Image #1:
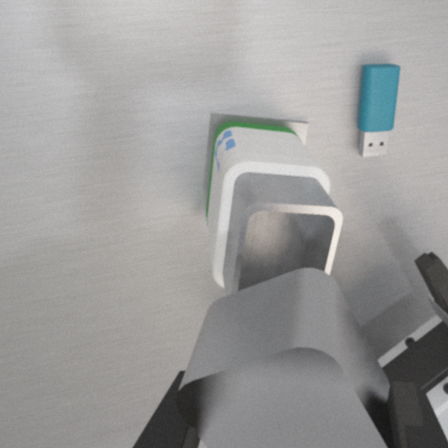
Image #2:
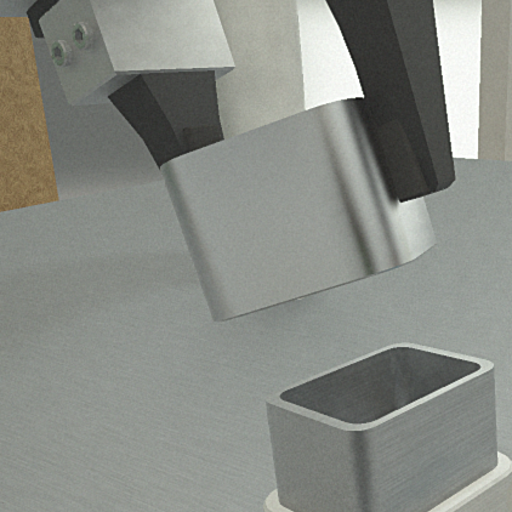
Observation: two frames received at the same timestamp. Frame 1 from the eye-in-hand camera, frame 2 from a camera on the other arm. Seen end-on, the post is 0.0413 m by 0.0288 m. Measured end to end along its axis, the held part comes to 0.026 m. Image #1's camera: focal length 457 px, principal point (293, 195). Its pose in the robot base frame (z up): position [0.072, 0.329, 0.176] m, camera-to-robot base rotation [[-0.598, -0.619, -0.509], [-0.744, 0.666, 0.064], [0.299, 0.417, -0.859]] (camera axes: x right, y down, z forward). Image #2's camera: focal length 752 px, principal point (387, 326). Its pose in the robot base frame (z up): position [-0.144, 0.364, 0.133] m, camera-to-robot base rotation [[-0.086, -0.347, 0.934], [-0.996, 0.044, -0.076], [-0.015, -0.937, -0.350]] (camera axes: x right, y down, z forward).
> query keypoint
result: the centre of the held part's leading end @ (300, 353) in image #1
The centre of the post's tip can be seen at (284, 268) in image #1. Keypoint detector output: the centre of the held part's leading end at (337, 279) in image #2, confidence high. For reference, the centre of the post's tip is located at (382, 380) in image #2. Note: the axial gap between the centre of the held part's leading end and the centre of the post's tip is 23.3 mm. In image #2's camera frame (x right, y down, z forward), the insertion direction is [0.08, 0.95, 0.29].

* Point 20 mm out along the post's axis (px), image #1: (299, 312)
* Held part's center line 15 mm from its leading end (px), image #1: (297, 402)
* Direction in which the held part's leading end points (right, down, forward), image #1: [0.06, -0.42, 0.90]
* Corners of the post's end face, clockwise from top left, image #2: (256, 398), (400, 340), (502, 363), (357, 435)
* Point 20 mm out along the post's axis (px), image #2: (374, 283)
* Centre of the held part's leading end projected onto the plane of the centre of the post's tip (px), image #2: (349, 398)
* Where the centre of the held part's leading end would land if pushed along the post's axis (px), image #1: (282, 297)
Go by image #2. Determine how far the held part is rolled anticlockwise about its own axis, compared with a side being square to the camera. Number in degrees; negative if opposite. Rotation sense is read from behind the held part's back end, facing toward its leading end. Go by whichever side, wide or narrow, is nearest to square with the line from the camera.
-15
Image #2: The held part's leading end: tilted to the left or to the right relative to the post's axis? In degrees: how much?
13 deg right
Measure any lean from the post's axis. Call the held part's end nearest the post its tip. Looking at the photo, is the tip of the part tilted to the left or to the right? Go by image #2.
To the right.
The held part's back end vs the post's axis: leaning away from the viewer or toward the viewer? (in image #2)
Away
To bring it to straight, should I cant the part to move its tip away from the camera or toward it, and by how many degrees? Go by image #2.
Tip away from the camera, 10°
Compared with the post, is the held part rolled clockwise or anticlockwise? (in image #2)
Anticlockwise
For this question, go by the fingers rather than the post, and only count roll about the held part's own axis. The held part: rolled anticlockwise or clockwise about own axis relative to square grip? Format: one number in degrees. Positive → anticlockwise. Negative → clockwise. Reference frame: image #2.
28
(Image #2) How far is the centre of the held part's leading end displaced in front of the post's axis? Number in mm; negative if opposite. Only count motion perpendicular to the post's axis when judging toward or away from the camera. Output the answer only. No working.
7.8
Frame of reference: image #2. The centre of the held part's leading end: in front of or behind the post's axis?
In front
